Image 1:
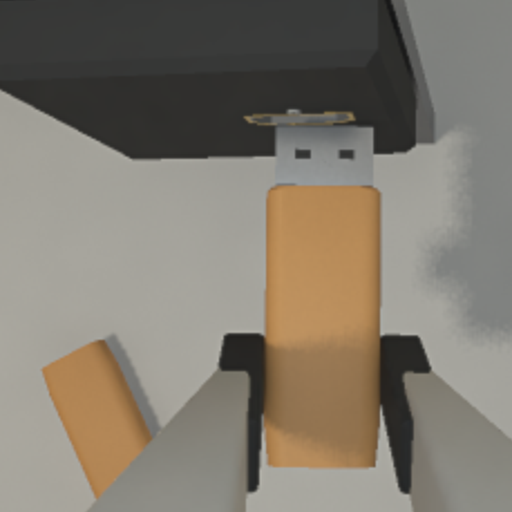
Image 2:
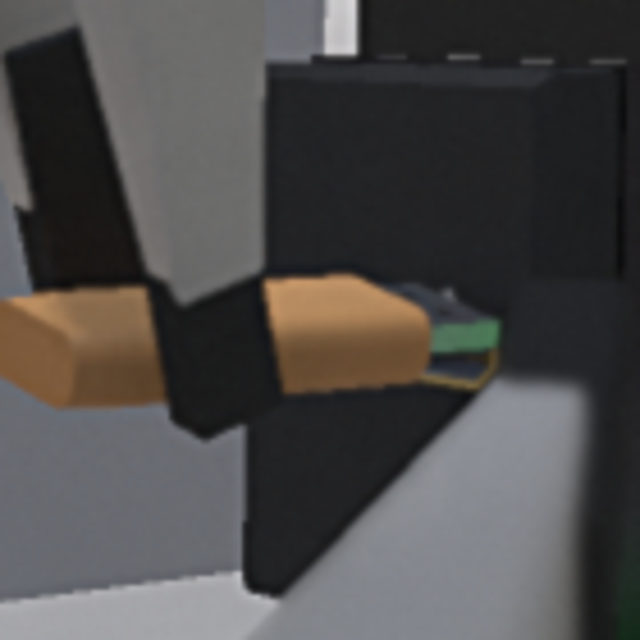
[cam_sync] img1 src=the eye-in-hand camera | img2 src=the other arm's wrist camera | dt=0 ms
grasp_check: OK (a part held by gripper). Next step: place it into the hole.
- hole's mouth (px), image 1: (300, 119)
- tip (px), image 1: (324, 128)
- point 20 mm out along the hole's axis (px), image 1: (299, 252)
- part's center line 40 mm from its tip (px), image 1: (321, 404)
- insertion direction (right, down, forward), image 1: [0.01, -1.00, 0.06]
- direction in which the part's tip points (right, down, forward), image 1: [0.01, -1.00, 0.06]
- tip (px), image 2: (456, 323)
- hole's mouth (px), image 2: (447, 352)
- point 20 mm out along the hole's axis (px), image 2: (286, 364)
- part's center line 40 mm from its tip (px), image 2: (112, 347)
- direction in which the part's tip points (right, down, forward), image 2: [0.72, -0.01, 0.70]
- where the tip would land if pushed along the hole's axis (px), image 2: (473, 322)
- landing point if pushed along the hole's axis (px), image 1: (324, 113)

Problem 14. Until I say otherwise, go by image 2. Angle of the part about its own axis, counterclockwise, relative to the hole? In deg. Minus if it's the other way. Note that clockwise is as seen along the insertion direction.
-11

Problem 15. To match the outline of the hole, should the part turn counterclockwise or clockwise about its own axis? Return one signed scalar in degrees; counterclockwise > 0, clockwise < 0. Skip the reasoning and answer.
11

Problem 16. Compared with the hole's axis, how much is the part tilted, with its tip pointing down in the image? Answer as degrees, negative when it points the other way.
0

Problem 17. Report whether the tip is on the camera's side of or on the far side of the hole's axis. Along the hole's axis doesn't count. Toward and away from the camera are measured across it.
camera's side

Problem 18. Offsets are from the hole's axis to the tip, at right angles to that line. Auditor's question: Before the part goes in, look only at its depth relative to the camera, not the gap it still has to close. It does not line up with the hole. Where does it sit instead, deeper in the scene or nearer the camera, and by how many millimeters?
Nearer the camera, 4.6 mm
